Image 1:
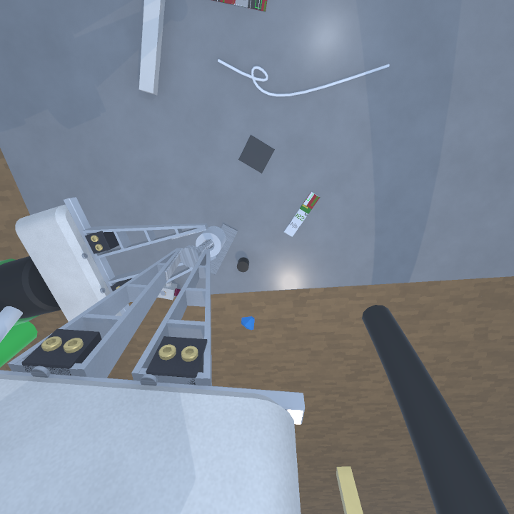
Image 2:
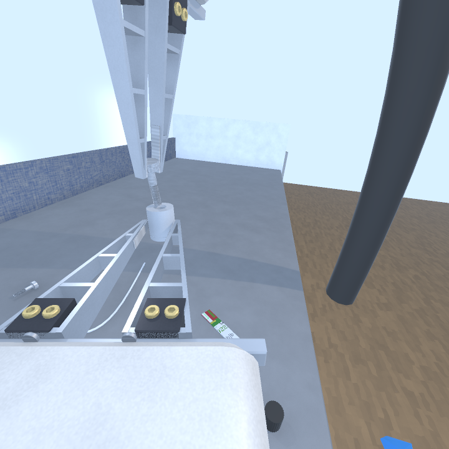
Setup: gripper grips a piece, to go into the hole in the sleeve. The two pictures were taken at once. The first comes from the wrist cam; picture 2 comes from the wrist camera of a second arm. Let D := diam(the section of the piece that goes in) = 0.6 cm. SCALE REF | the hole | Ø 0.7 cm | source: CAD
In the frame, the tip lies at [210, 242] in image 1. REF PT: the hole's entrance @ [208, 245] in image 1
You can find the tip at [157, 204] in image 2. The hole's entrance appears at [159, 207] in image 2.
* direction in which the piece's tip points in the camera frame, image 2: [0.03, 0.80, 0.59]
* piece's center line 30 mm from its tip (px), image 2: [149, 167]
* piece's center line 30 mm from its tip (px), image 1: [192, 255]
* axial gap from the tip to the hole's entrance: 1.4 mm

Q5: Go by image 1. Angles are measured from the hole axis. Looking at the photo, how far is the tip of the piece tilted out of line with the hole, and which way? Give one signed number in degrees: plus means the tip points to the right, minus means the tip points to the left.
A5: 12°
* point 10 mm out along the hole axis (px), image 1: [205, 248]

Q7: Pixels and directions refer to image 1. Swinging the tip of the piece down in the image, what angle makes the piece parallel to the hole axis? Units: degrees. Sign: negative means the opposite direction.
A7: 2

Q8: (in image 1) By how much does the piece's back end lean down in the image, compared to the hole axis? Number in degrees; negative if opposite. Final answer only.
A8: 2
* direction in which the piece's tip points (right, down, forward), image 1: [0.24, -0.34, 0.91]
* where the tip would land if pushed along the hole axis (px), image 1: [210, 242]
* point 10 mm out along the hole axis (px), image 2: [158, 194]
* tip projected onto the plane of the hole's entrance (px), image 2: [158, 205]

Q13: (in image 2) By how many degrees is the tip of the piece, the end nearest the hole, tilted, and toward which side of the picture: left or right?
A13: 5° to the right

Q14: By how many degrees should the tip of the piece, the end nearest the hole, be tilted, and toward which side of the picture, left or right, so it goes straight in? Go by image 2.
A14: 5° to the left

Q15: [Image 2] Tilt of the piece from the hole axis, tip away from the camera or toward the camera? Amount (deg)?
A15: away, 11°

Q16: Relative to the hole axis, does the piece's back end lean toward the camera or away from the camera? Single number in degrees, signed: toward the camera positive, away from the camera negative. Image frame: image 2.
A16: 11

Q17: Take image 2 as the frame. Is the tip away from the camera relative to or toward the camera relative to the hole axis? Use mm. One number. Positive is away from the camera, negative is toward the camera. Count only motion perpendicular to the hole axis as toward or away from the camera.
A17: 2.8
